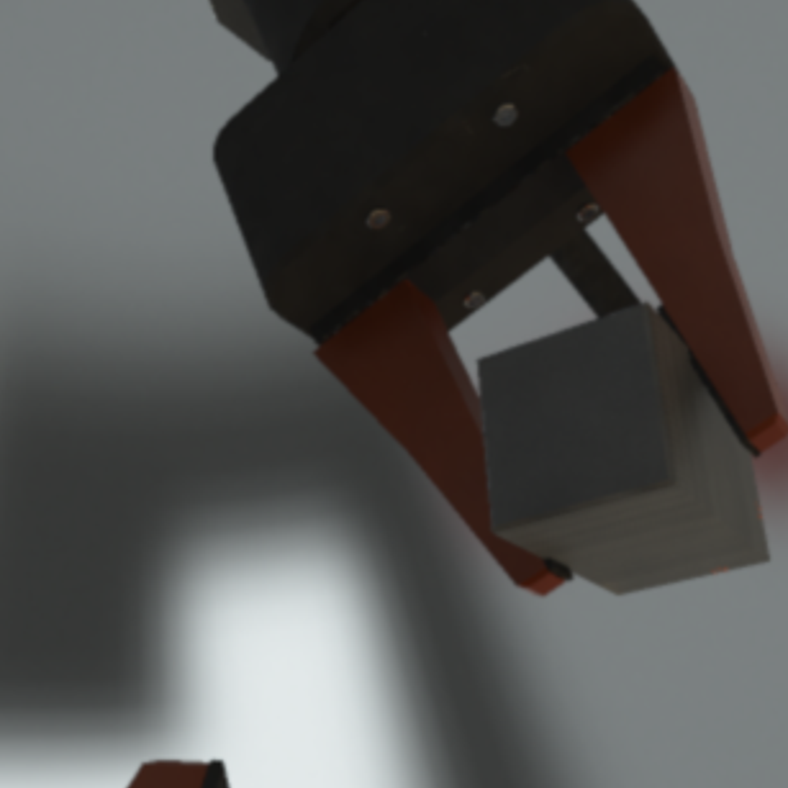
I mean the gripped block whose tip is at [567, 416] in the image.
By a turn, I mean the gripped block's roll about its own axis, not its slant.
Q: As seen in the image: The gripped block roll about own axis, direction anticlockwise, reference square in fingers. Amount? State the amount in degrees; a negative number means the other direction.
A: -20
